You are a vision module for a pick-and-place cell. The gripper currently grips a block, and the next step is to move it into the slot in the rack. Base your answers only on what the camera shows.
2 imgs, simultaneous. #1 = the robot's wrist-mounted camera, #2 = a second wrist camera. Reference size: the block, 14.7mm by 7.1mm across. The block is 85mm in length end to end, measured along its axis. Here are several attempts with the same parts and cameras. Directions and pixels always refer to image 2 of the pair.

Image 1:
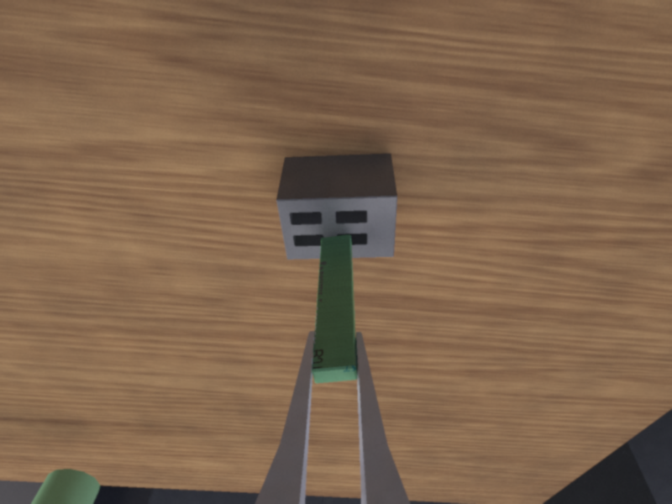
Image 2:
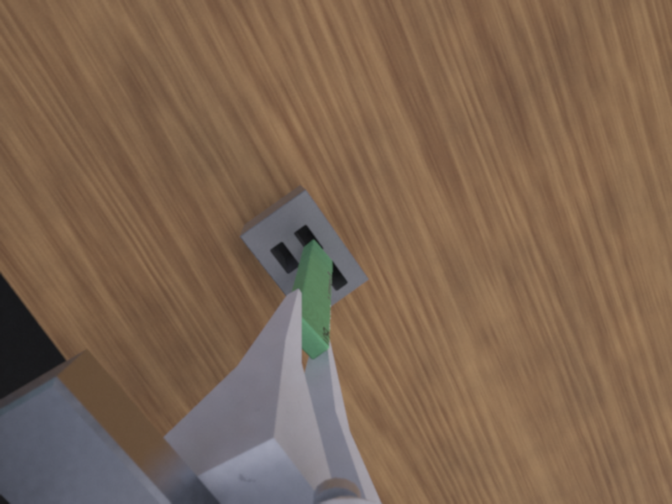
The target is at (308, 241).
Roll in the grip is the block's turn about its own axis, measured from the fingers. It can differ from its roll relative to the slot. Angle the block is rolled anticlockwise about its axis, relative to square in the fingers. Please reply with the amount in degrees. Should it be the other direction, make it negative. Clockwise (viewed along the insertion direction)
9

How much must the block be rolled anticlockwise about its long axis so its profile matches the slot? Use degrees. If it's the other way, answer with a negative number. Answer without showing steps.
-5
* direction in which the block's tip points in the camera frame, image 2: [0.00, -0.29, 0.96]

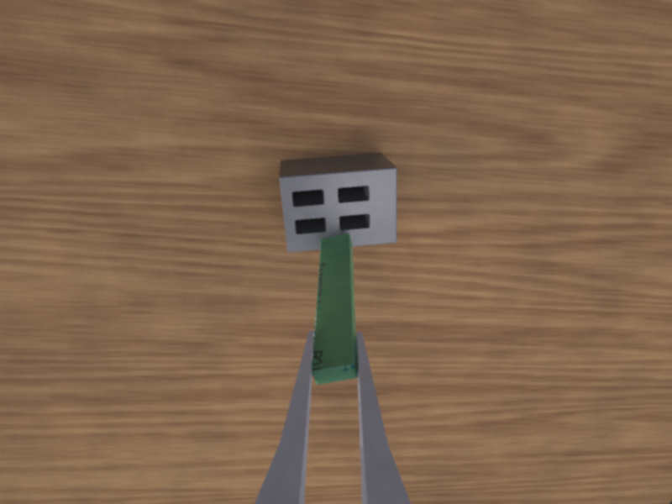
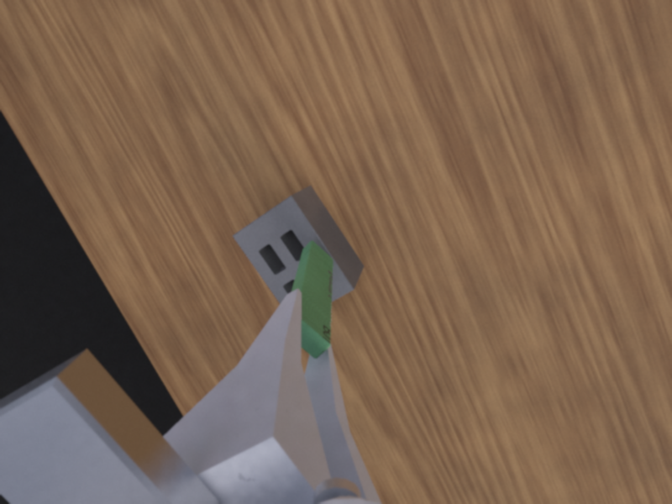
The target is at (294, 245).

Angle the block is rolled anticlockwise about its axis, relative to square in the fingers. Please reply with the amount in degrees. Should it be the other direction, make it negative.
15

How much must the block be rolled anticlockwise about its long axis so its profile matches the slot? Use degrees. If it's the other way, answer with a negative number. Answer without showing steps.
-12
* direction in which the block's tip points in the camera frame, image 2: [0.00, -0.29, 0.96]

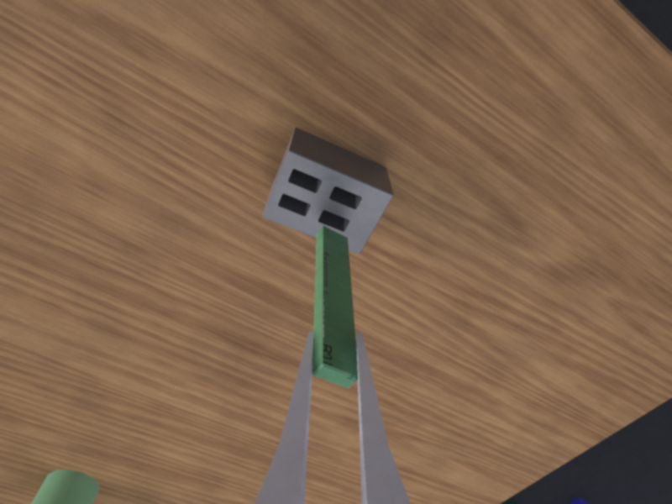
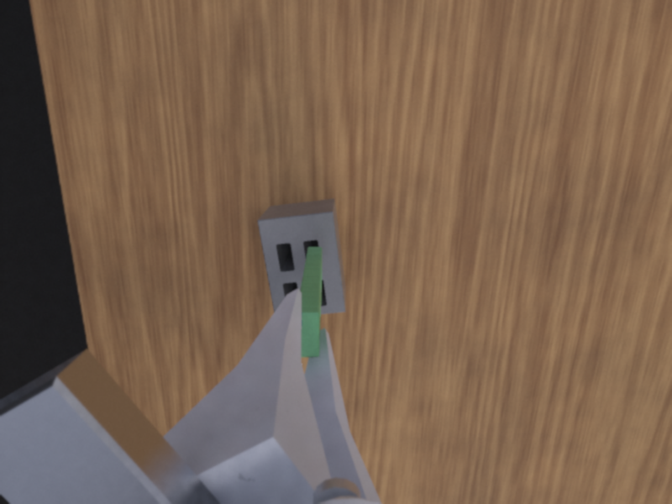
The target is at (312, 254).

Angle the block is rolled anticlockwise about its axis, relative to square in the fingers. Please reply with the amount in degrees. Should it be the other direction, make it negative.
-31

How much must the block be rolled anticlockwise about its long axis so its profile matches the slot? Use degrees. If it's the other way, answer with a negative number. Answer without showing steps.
8
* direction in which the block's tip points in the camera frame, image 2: [-0.02, -0.24, 0.97]

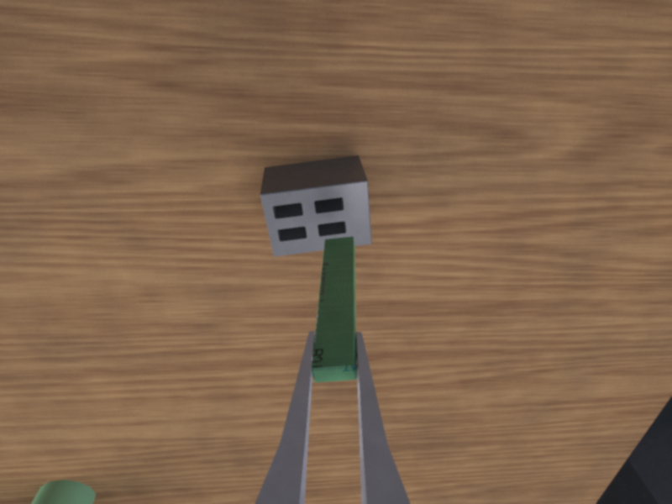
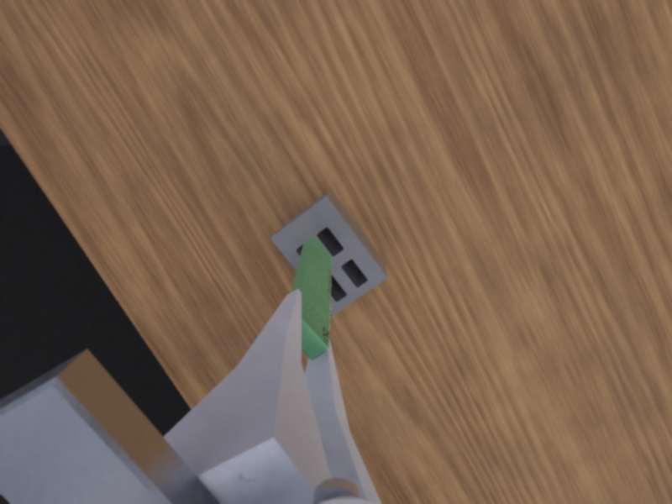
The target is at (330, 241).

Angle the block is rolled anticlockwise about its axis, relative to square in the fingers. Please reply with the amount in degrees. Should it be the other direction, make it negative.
8

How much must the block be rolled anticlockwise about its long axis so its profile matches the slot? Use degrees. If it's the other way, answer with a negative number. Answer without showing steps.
-2
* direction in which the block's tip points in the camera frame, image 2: [0.00, -0.32, 0.95]
